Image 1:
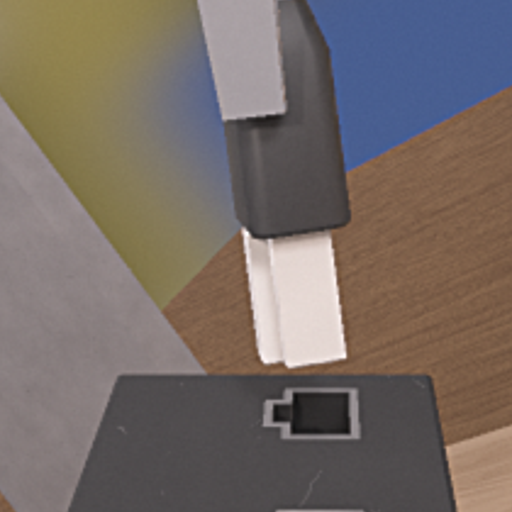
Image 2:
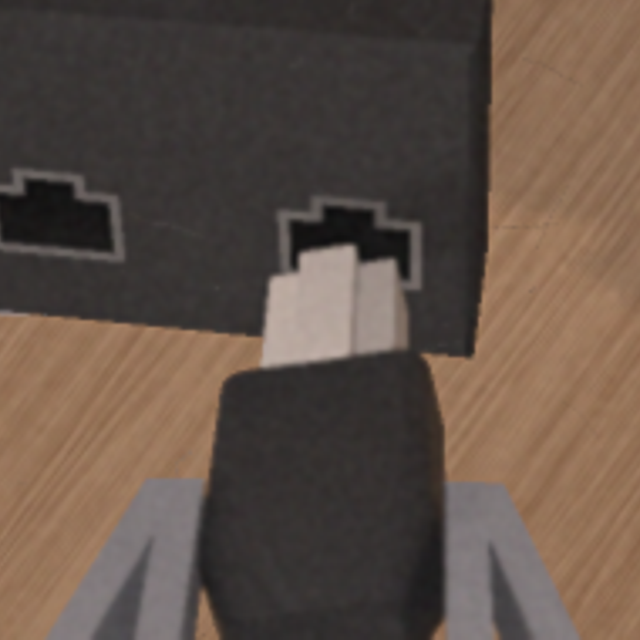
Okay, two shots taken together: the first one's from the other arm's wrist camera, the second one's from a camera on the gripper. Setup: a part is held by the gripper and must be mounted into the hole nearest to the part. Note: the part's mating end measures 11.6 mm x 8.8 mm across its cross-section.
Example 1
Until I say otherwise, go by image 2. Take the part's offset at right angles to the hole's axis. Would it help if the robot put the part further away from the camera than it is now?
Yes
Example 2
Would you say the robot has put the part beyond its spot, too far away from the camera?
No
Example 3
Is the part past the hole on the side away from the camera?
No
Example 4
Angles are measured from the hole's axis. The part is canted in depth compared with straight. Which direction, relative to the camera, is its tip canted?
Away from the camera
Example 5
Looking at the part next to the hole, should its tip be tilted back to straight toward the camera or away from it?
Its tip should be tilted back toward the camera.
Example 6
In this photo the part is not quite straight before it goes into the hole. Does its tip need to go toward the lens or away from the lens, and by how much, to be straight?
Toward the lens, 8°
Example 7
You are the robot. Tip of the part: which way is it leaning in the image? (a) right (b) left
b
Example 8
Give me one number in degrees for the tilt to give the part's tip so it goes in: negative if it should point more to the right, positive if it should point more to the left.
-6°
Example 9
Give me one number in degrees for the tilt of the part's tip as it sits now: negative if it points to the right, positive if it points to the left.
+6°
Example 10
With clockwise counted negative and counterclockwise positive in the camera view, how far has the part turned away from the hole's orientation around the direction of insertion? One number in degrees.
+11°
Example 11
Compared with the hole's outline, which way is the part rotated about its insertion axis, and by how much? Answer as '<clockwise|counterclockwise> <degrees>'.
counterclockwise 11
